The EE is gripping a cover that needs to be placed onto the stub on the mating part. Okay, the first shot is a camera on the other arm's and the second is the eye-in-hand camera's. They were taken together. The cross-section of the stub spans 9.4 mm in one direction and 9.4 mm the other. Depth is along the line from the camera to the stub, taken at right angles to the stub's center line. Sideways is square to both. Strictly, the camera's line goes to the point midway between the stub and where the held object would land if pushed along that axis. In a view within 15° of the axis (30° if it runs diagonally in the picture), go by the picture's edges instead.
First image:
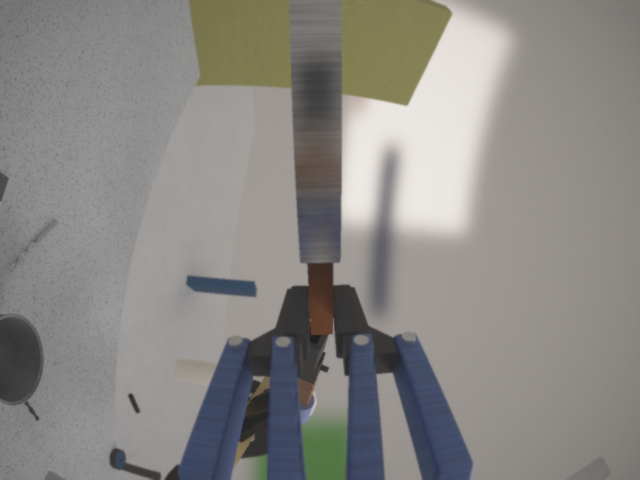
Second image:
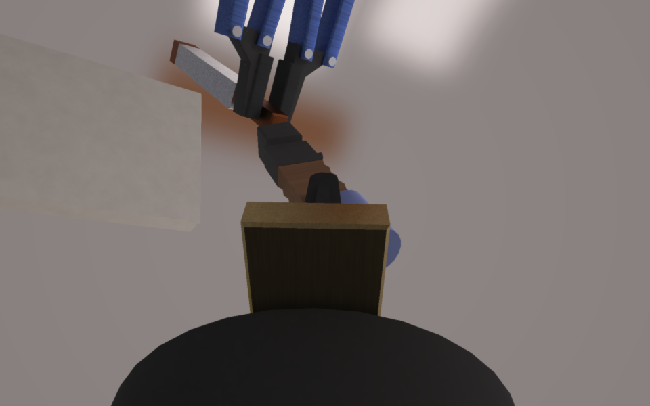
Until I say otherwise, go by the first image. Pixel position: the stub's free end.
[321, 328]
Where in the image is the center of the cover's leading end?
[310, 333]
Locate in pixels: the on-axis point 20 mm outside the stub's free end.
[322, 355]
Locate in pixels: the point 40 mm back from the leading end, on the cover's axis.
[300, 376]
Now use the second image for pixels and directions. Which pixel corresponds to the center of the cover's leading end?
[274, 139]
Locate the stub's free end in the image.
[278, 124]
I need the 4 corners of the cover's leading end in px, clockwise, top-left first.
[256, 125], [290, 121], [291, 153], [258, 157]
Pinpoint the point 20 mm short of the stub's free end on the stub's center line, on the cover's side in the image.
[300, 140]
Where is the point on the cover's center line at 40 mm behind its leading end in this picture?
[305, 179]
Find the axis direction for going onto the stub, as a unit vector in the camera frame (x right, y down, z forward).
[-0.55, -0.48, 0.68]
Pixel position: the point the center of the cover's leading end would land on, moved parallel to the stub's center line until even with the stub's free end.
[265, 132]
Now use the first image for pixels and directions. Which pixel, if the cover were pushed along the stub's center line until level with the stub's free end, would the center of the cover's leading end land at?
[309, 320]
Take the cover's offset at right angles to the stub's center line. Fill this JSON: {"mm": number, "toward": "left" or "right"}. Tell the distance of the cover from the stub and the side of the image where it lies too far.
{"mm": 5.4, "toward": "left"}
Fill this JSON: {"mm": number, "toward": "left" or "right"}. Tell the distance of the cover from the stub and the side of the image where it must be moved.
{"mm": 5.4, "toward": "right"}
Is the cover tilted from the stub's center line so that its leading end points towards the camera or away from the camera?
Towards
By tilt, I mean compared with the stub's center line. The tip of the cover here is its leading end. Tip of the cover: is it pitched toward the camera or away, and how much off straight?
Toward, 2.3°
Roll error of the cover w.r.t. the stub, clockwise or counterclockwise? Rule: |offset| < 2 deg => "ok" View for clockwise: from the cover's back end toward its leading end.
Counterclockwise
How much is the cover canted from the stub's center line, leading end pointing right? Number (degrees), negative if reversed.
+10.8
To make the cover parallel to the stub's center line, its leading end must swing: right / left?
Left
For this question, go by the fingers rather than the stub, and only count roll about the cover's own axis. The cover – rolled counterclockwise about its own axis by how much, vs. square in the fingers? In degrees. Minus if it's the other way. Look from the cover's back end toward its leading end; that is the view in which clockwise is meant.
-0.9
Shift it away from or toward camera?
Toward
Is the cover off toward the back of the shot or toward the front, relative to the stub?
Toward the back
